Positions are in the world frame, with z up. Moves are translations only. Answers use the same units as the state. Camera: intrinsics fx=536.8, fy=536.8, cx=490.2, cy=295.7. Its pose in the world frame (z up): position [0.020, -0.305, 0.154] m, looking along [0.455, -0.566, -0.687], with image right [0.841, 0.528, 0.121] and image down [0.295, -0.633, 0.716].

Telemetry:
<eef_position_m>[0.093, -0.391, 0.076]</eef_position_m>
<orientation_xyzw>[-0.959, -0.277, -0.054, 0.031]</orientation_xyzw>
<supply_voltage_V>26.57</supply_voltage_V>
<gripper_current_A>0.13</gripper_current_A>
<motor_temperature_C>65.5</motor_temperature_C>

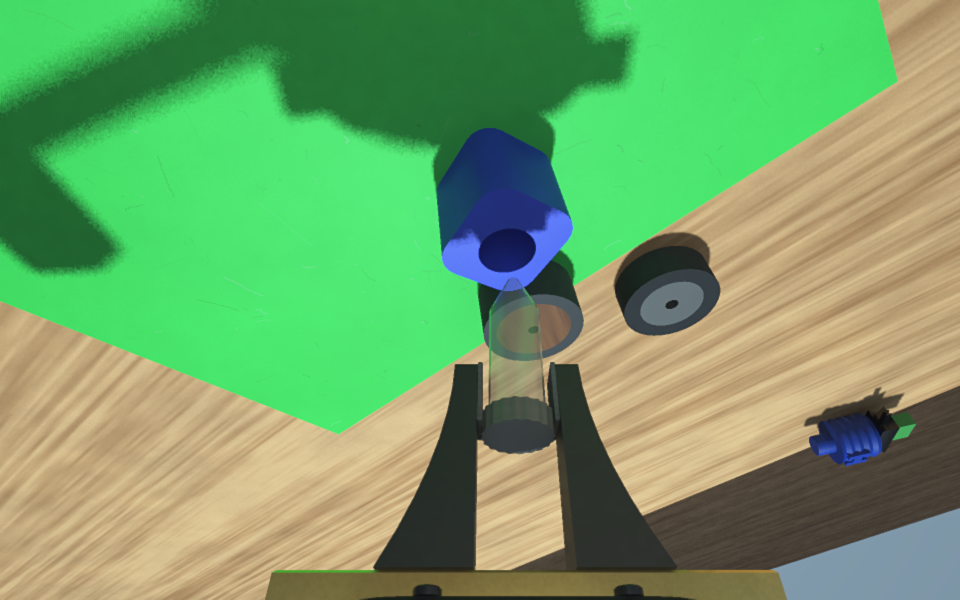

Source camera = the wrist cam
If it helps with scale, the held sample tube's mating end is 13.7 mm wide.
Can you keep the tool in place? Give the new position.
[0.093, -0.391, 0.076]
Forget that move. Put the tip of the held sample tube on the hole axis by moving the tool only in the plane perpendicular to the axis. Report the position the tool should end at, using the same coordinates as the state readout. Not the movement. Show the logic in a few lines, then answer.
Now at [0.093, -0.391, 0.076]
Move by [-0.001, 0.001, 0.000]
x: 0.093 - 0.001 = 0.092
y: -0.391 + 0.001 = -0.390
z: 0.076 + 0.000 = 0.076
So: [0.092, -0.390, 0.076]
